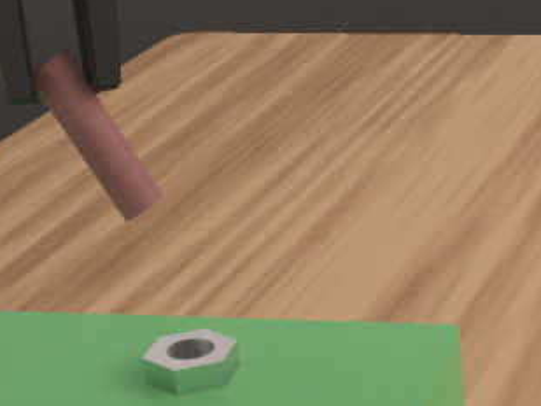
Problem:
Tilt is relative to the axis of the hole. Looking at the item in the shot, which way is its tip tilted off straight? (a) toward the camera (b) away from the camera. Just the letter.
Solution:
a
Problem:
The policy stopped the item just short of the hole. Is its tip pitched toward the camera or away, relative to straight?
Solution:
Its tip is pitched toward the camera.
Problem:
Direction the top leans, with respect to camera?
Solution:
Away from the camera.
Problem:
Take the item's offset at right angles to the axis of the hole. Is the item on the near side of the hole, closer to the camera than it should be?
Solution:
No
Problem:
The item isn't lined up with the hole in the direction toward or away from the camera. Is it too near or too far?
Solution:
Too far
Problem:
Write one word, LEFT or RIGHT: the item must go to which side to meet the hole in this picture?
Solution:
RIGHT
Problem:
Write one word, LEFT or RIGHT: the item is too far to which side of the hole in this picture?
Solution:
LEFT
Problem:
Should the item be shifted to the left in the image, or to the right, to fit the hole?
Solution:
It should be shifted to the right.
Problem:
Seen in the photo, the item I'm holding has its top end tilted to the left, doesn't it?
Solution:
Yes
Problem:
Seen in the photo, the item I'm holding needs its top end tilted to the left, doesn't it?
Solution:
No
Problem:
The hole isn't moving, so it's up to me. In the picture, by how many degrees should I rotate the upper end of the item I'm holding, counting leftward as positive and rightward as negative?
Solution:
-26°
